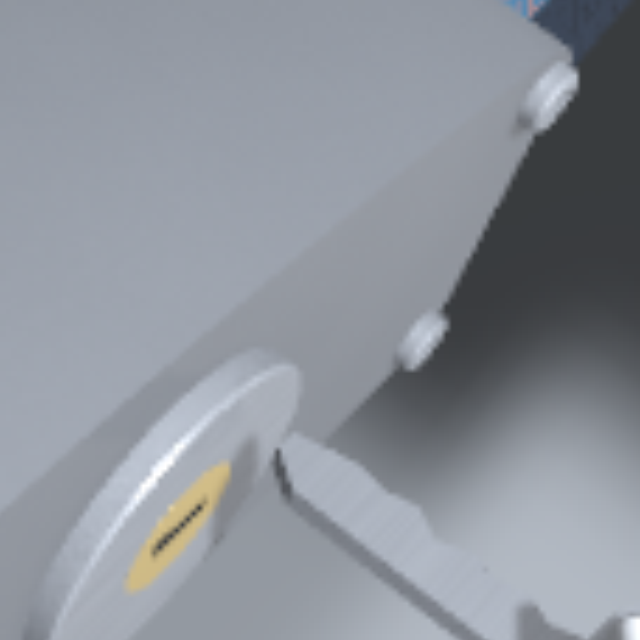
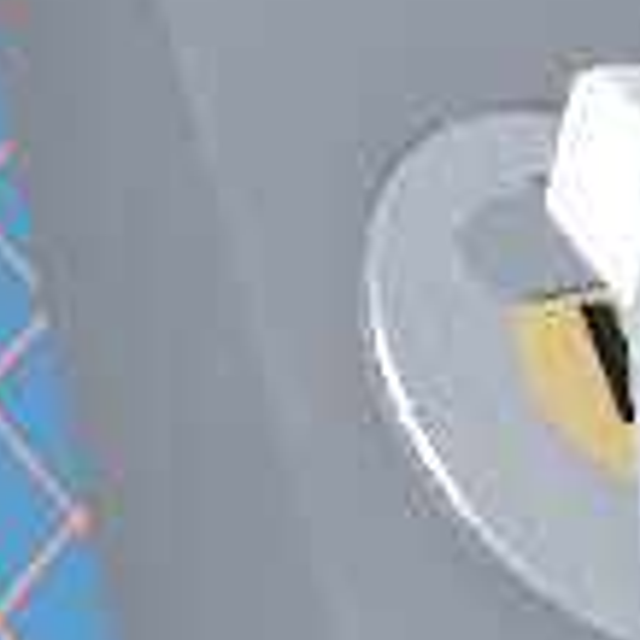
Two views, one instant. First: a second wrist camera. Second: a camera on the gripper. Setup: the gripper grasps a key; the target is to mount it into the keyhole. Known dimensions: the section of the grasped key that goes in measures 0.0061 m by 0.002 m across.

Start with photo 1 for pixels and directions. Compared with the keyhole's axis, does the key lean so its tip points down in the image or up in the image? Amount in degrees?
0°

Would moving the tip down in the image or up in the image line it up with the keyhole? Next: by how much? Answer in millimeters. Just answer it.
9.2 mm down

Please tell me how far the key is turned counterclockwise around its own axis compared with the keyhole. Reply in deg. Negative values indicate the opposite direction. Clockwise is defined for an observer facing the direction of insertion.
0

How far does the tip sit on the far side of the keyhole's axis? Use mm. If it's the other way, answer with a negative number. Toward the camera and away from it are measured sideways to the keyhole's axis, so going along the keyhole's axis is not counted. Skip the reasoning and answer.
-3.7

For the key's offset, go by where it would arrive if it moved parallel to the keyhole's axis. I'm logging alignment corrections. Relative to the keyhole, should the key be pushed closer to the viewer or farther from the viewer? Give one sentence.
It should be pushed farther from the viewer.
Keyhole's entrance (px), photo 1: (178, 527)
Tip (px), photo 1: (282, 447)
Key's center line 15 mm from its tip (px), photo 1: (447, 575)
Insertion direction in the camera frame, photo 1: [-0.79, -0.61, -0.02]
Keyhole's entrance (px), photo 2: (616, 361)
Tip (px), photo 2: (476, 251)
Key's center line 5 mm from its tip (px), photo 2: (518, 239)
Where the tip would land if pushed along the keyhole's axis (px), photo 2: (451, 258)
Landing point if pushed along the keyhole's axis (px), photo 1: (248, 420)

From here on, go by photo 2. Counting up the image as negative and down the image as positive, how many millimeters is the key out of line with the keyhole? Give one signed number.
-6.9 mm

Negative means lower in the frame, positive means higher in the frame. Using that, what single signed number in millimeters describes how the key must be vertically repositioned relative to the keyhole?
-6.9 mm
